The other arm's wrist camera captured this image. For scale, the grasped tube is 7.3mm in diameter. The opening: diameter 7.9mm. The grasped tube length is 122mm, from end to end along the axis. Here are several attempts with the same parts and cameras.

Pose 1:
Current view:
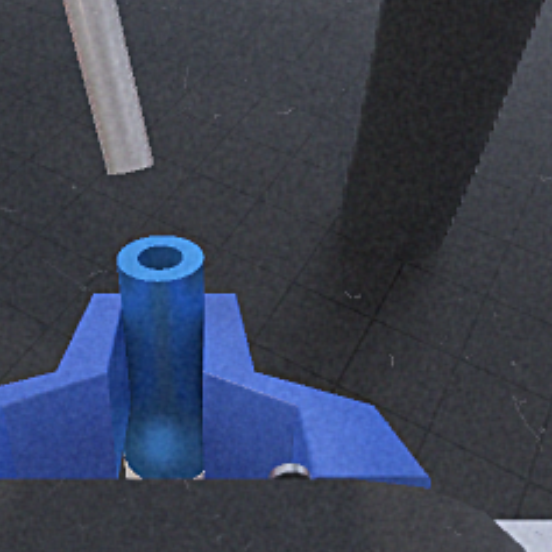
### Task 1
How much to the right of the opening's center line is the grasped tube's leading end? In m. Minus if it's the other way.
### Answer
-0.0039
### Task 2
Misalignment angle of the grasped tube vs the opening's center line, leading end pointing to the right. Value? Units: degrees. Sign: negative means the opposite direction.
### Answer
10
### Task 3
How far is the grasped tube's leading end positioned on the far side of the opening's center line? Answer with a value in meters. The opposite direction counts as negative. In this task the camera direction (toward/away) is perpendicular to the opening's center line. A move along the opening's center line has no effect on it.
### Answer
-0.0009
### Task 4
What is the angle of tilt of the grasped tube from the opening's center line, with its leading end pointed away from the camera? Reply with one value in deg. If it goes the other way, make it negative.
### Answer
-18
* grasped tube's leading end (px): (130, 168)
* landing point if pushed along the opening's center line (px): (137, 261)

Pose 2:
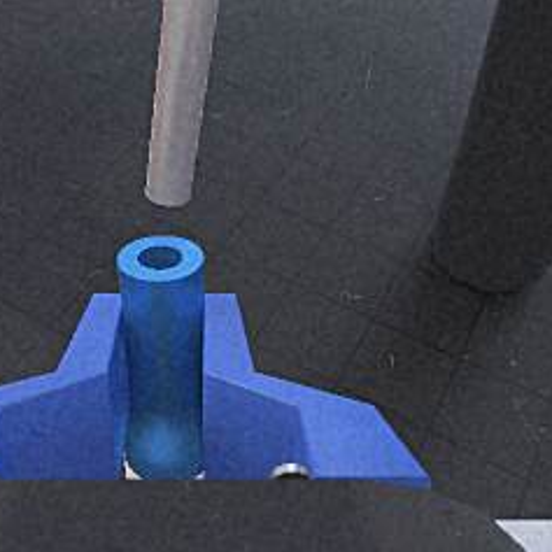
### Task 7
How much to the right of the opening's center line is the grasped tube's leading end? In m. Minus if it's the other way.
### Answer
0.0017
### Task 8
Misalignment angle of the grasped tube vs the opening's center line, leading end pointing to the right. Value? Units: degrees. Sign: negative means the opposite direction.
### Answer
-8
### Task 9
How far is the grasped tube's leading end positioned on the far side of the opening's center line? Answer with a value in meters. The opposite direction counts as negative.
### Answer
0.0005
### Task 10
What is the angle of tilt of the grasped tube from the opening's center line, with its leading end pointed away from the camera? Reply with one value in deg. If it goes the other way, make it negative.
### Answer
2
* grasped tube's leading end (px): (167, 195)
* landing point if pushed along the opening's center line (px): (170, 255)

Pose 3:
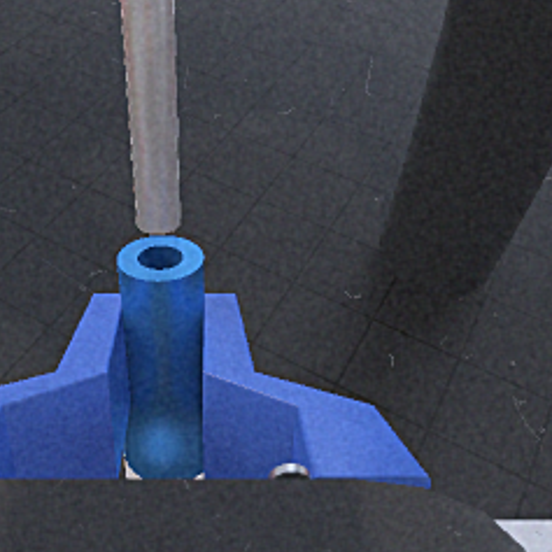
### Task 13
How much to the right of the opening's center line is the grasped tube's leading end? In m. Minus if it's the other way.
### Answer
0.0000
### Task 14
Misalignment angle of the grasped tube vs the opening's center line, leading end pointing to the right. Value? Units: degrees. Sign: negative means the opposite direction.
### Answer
0
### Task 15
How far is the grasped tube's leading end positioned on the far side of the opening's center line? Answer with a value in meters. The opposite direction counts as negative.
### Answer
0.0000
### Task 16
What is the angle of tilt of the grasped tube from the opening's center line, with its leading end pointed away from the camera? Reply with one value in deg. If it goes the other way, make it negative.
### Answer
0
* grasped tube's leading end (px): (158, 223)
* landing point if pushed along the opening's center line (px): (160, 257)

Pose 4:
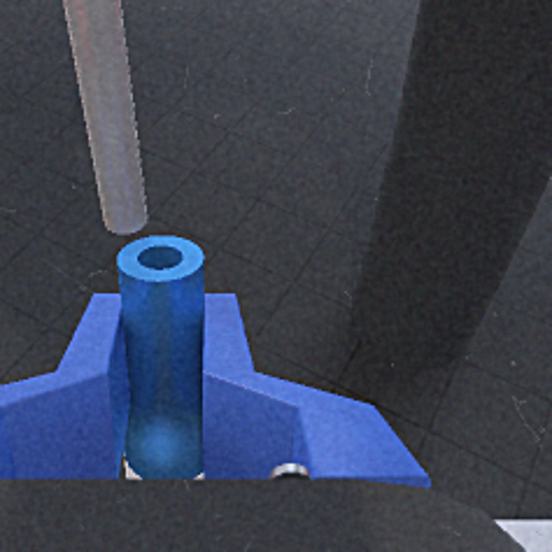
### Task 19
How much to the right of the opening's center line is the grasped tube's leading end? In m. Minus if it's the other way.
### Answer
-0.0054
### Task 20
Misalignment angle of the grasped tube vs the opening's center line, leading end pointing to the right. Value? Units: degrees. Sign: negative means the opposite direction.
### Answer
3
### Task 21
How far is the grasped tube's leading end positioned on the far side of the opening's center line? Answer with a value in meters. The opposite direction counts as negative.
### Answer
0.0015
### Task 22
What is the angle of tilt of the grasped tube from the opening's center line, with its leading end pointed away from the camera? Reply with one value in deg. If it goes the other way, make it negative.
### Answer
9
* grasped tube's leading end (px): (126, 220)
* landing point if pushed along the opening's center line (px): (129, 254)

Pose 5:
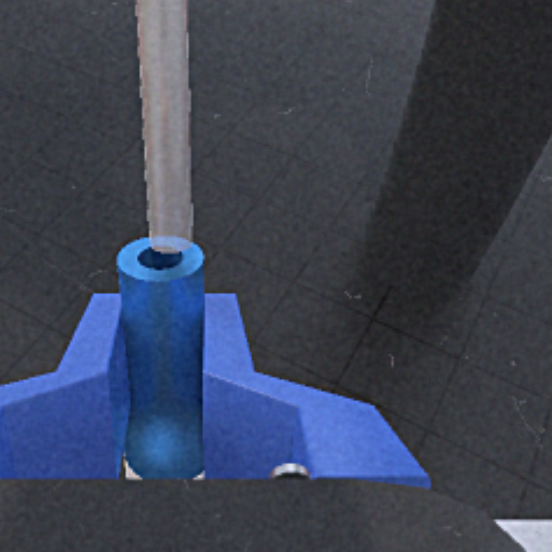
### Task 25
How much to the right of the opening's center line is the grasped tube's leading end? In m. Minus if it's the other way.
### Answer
0.0019
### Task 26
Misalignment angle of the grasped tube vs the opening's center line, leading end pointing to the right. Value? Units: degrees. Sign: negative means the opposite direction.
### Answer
0
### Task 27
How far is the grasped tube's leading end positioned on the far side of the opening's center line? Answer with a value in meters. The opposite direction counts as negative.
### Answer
0.0002
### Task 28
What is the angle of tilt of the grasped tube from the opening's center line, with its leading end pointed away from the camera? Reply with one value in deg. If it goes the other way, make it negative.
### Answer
-6
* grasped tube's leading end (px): (171, 243)
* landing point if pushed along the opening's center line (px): (171, 256)

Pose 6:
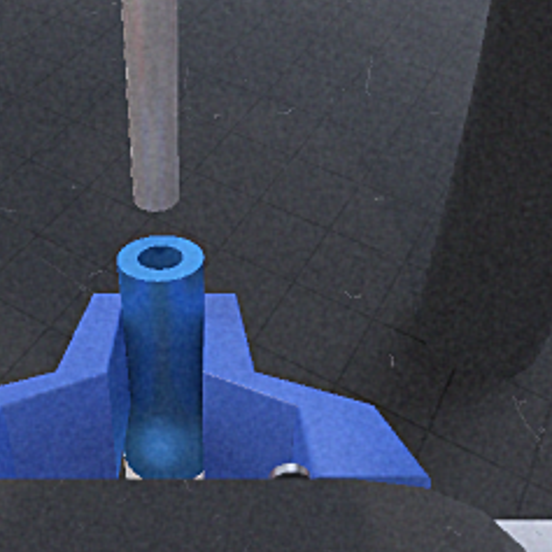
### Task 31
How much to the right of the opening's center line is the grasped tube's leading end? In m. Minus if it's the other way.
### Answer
-0.0002
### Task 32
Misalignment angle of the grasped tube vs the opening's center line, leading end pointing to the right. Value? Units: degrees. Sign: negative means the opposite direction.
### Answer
-1
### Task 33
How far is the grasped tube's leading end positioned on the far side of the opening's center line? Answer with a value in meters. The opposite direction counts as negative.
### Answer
-0.0001
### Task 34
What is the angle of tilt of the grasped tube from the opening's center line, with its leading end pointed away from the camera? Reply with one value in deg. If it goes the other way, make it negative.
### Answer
9
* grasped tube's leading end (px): (156, 198)
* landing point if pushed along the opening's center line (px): (159, 257)

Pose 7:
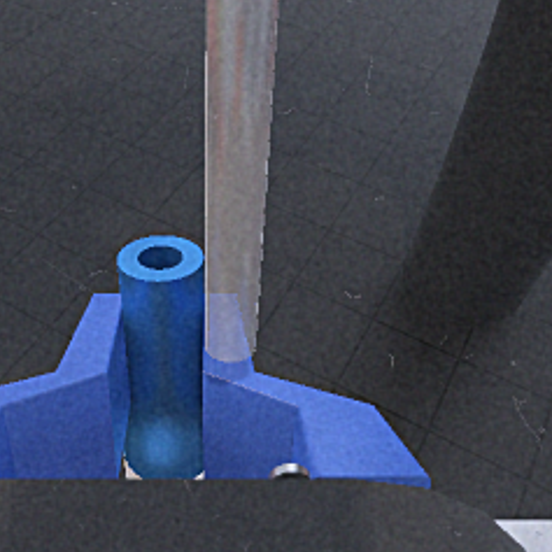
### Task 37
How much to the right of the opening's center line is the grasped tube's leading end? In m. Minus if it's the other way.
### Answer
0.0106
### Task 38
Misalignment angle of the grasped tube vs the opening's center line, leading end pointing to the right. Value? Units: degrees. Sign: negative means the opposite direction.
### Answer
0
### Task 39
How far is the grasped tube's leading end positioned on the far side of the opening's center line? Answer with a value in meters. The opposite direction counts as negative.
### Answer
-0.0248
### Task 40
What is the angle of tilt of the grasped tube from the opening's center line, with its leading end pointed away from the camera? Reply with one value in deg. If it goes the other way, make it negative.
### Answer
1
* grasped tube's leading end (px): (230, 345)
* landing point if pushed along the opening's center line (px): (229, 348)

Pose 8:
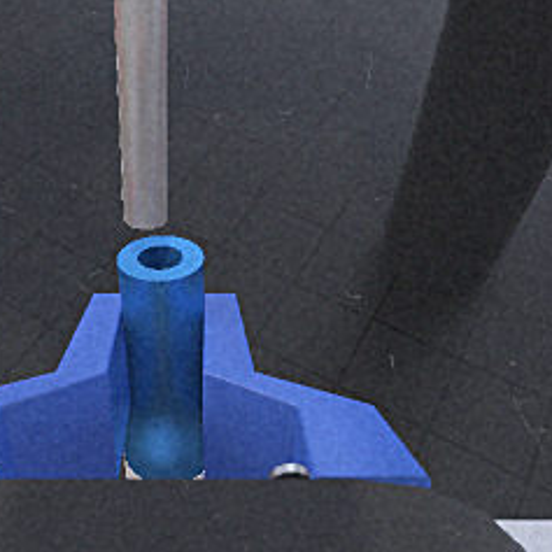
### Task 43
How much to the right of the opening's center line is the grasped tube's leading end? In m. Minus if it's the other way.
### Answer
-0.0021
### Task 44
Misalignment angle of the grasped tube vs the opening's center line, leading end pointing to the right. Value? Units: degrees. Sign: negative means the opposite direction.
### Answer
-2
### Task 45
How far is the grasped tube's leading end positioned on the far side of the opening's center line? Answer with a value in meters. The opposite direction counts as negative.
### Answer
-0.0004
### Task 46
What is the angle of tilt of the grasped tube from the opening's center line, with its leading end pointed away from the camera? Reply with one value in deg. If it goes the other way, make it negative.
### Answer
-1
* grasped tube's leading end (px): (145, 218)
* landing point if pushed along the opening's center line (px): (148, 259)
